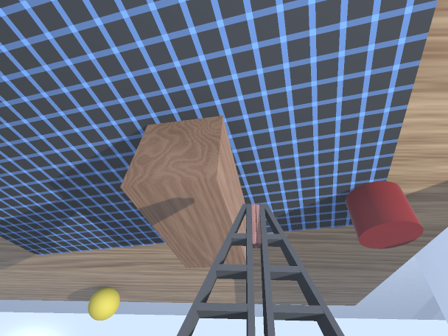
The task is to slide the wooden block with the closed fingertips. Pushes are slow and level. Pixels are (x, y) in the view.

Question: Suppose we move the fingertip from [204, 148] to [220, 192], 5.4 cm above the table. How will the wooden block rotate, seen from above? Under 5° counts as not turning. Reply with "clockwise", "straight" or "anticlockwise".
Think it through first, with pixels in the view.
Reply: In the view, it goes mostly down.
The center of mass is at [202, 201]. Projected to the push's height, it's at [199, 223].
The push's line passes right of the center of mass.
Pushing down, right of the center of mass, turns it clockwise.
Answer: clockwise
